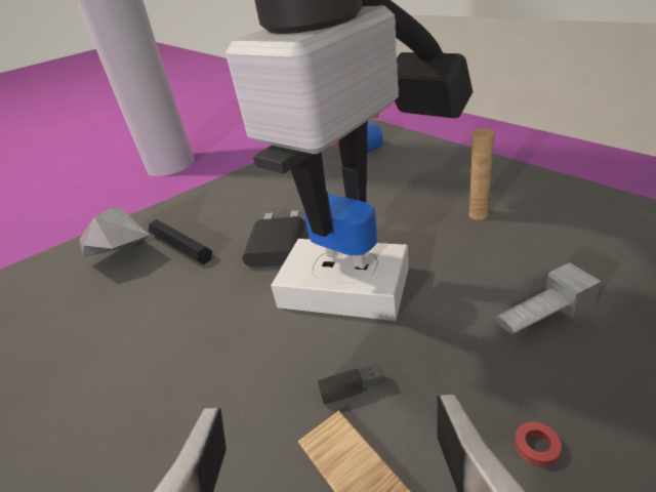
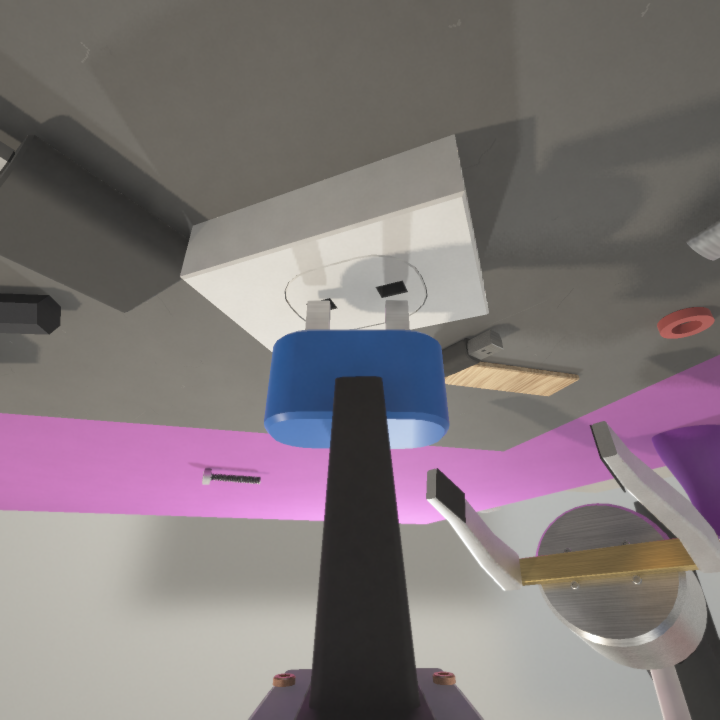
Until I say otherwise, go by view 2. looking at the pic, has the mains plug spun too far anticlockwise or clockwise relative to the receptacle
clockwise
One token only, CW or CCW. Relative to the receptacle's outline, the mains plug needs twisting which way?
CCW
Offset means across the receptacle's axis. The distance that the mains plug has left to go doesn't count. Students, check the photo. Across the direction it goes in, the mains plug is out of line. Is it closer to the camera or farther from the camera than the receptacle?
Closer
